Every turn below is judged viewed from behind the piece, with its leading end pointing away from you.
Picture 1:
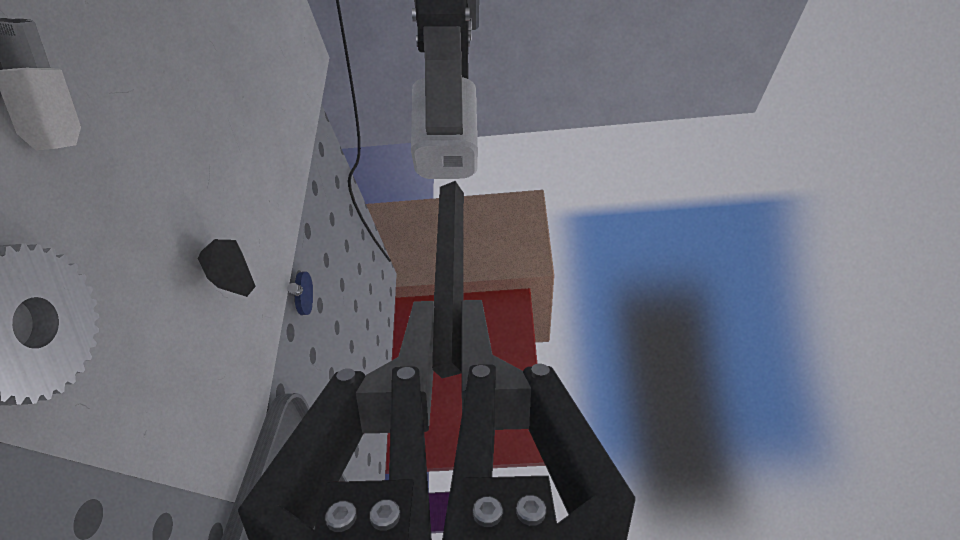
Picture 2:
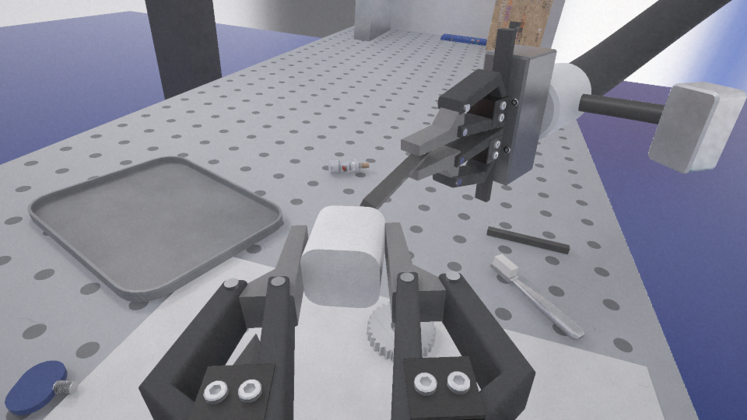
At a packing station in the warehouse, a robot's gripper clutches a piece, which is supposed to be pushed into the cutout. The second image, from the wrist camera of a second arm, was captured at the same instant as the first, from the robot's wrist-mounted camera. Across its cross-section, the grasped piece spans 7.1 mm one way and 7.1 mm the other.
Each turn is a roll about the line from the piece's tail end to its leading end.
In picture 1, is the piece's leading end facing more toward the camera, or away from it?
away
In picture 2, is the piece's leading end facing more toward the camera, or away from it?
toward
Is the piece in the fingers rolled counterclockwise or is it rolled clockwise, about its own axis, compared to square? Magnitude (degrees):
26° counterclockwise
